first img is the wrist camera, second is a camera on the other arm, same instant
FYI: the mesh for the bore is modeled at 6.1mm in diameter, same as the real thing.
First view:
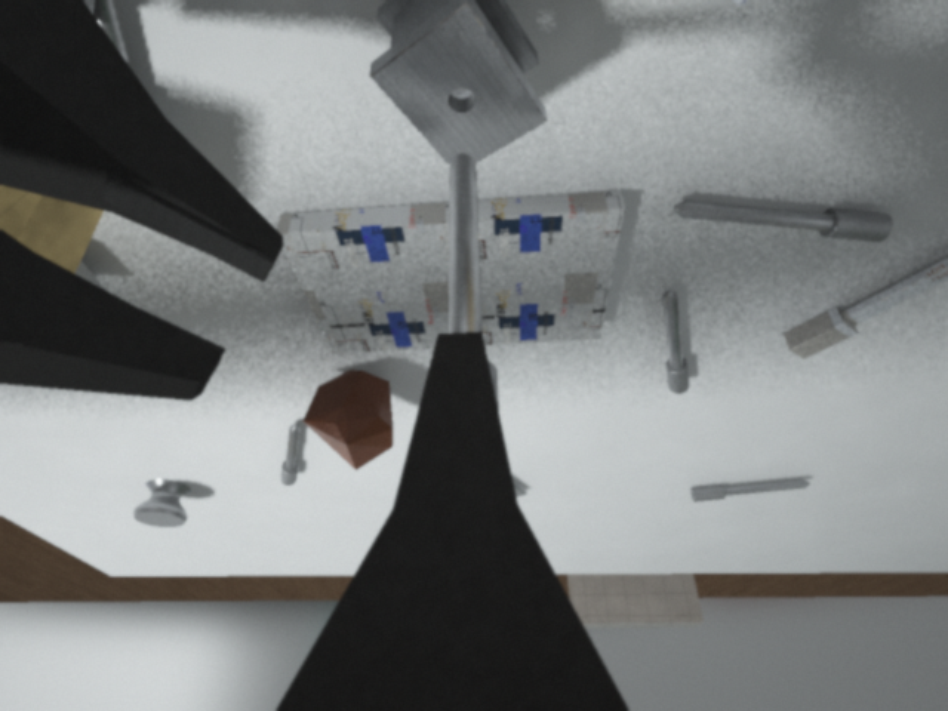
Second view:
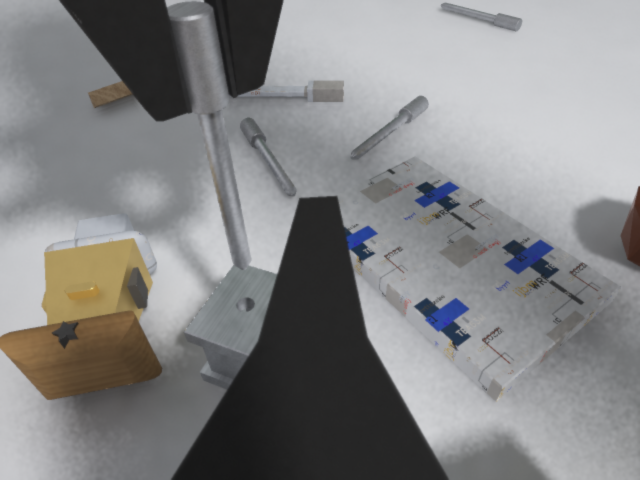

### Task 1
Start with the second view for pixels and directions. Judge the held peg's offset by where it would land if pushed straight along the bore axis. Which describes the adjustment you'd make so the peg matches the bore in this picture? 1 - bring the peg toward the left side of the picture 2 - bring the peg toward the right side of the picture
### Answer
1
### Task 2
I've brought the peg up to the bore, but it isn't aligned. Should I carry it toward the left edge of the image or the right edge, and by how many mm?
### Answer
The left edge, 2 mm
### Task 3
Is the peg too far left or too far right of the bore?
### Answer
right
